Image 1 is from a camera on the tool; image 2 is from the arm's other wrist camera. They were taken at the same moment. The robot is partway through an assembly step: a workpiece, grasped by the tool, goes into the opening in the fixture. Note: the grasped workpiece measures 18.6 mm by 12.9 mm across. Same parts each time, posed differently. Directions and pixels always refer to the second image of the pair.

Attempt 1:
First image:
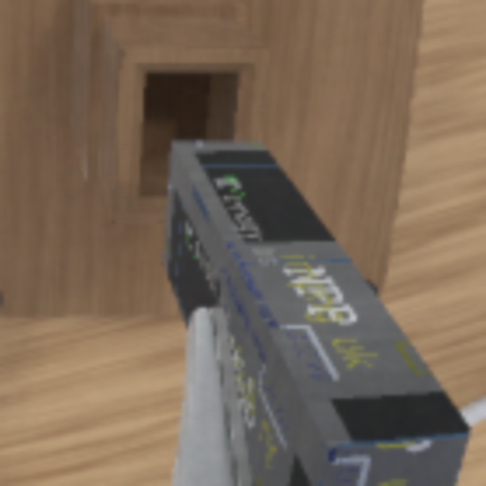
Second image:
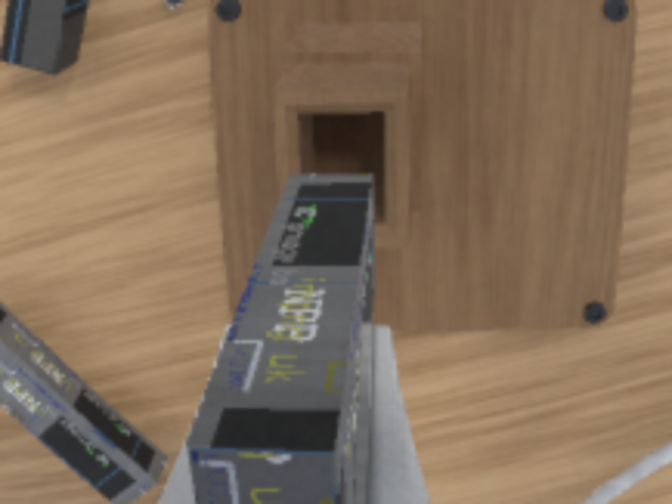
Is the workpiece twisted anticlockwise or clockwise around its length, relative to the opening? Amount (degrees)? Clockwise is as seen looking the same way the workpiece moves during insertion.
0°
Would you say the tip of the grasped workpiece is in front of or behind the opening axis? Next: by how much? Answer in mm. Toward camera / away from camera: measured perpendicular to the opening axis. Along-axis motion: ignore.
3.5 mm behind
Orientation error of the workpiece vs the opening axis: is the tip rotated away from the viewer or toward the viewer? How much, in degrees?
0°
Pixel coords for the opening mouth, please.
(341, 172)
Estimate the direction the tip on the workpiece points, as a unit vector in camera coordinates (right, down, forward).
[0.00, -0.34, 0.94]

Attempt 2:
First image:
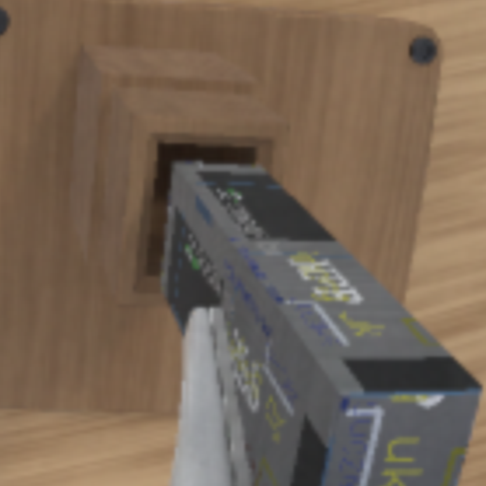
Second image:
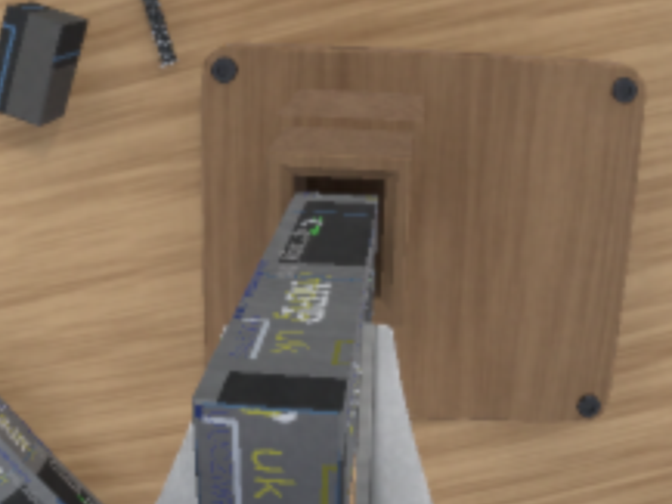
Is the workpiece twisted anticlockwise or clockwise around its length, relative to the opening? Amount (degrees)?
0°
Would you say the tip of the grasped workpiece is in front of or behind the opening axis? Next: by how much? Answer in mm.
0.2 mm behind
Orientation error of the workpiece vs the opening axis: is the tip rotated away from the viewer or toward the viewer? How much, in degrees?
0°
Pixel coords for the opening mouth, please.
(336, 241)
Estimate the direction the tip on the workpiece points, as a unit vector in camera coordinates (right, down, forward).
[0.00, -0.24, 0.97]

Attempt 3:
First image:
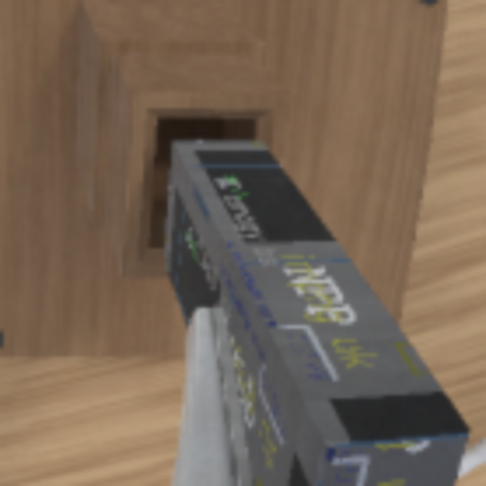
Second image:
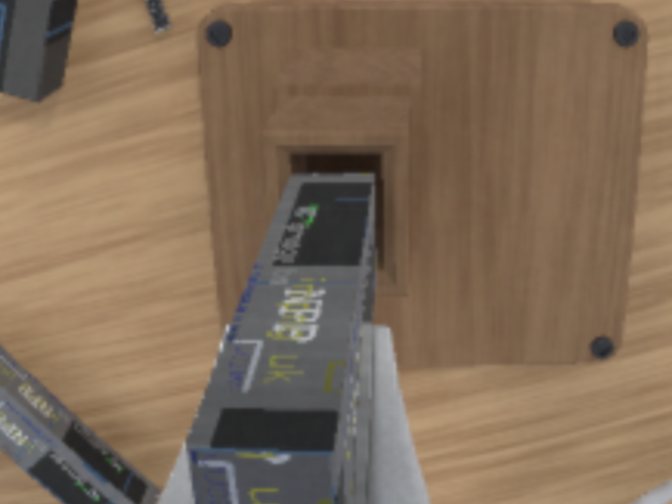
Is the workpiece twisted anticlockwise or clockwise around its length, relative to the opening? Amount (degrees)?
0°
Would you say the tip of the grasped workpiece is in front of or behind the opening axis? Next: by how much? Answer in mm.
0.0 mm
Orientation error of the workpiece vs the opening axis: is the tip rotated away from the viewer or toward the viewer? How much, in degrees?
0°
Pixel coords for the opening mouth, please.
(337, 217)
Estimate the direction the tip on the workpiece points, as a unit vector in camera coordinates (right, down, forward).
[0.00, -0.34, 0.94]

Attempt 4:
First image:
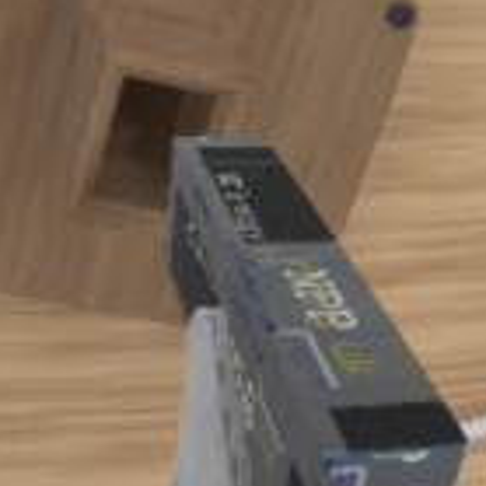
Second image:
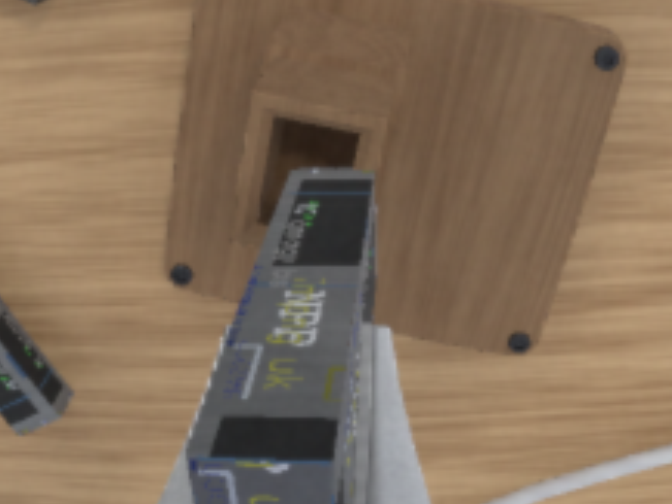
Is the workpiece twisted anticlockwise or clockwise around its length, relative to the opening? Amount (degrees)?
12° anticlockwise
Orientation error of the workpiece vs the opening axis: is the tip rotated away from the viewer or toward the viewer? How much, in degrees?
2° away
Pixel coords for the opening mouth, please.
(305, 184)
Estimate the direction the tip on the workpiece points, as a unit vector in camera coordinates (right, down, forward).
[0.00, -0.36, 0.93]
